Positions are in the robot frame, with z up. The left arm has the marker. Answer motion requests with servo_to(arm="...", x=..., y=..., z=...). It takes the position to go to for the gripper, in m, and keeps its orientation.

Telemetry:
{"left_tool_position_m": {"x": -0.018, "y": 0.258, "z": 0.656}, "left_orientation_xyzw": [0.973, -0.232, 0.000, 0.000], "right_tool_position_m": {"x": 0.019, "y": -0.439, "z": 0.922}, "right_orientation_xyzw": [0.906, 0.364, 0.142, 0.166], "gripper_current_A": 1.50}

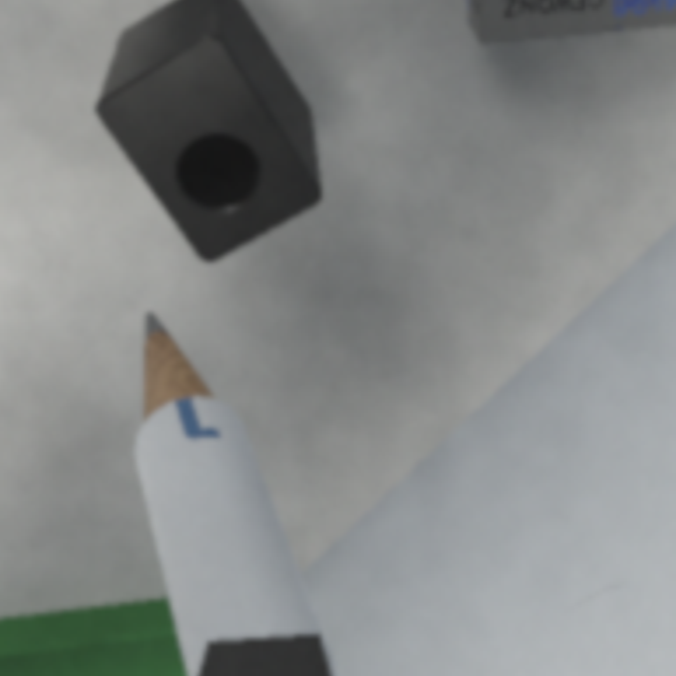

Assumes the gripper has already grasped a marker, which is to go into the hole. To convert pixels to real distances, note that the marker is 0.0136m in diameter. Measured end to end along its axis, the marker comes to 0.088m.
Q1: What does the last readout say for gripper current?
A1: 1.50 A

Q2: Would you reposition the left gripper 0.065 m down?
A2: servo_to(arm="left", x=-0.018, y=0.258, z=0.591)
